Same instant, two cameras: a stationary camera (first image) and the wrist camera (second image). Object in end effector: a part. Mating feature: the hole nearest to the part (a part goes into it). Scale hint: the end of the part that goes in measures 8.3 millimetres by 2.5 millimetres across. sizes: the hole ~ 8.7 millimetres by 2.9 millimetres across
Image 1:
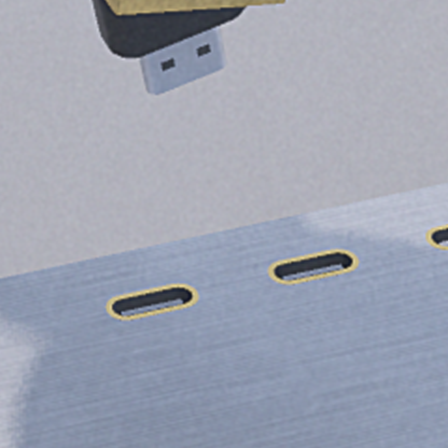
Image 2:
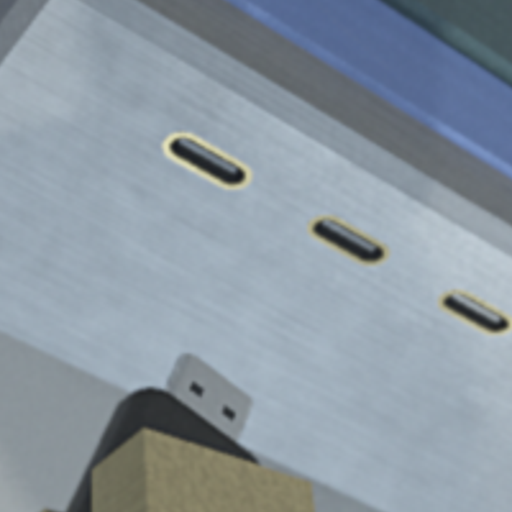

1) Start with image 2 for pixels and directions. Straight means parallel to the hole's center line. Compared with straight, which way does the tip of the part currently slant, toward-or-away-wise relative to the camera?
Away from the camera
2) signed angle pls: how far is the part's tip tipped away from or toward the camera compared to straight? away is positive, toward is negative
+5°
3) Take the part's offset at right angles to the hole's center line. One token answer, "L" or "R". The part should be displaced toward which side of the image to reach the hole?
L
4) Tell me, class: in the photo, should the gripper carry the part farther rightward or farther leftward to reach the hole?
It should carry it farther leftward.
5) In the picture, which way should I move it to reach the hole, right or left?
left
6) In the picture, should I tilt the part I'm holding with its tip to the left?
Yes
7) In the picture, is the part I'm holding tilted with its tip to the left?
No
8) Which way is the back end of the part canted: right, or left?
It's canted left.
